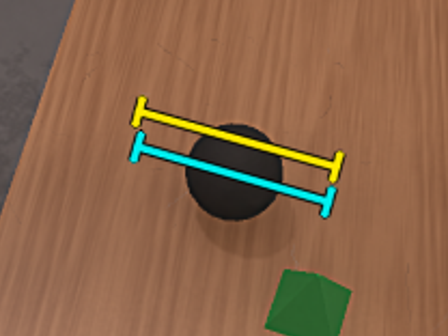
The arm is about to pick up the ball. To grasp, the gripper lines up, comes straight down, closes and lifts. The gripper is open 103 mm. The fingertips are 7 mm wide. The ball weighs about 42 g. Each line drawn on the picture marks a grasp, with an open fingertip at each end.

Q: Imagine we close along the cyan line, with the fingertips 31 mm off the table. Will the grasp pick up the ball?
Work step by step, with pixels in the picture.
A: Open fingertips: (137, 146) and (328, 201)
Way in: clear.
The fingers overlap it by 20 mm from their tips.
Width at the pads: 48 mm
Once gripped, the pads press on it about 10° from head-on.
Weight: about 42 g
Center of mass: (234, 172), 5 mm horizontally from the middle of where it's gripped
The pads can hold that.
Answer: Yes.
